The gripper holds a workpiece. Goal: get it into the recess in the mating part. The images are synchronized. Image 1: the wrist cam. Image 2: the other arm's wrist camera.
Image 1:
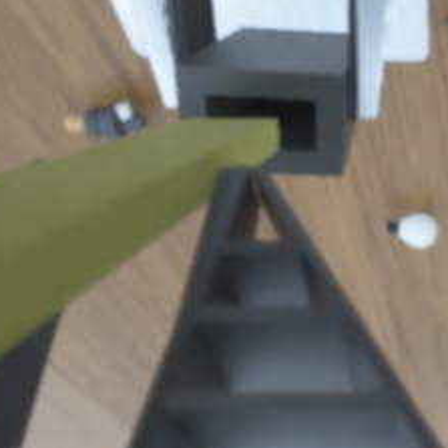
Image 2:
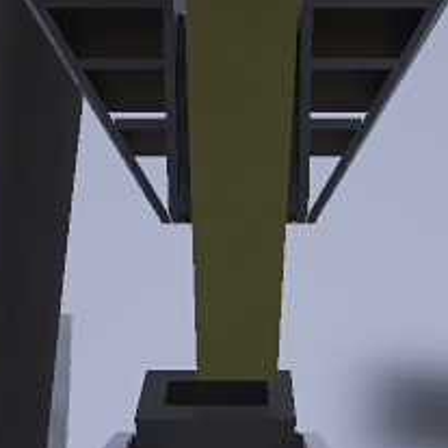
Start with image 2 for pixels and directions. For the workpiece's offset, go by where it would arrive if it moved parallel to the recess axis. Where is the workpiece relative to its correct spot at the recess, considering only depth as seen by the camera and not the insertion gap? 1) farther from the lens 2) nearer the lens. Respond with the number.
1
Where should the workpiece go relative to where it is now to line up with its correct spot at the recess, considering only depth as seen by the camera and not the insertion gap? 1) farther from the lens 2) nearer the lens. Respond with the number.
2
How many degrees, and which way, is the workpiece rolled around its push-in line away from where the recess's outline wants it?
2° counterclockwise.
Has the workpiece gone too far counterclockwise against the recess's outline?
Yes
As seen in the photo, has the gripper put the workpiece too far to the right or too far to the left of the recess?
It has put it too far to the right.
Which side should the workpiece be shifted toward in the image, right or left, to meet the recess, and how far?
Left, 3.7 mm
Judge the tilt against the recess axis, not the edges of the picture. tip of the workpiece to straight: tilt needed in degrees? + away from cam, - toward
-11°
